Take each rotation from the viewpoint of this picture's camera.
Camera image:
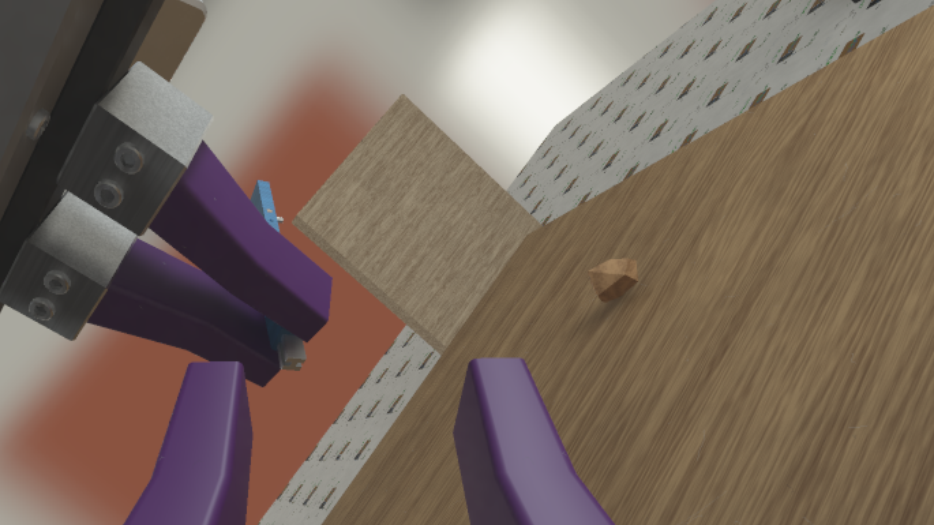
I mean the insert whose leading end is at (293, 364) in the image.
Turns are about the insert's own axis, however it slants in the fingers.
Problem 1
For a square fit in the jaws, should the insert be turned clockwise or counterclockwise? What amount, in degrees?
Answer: Clockwise, 17°
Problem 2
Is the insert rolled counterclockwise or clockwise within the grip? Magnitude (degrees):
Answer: Counterclockwise, 17°
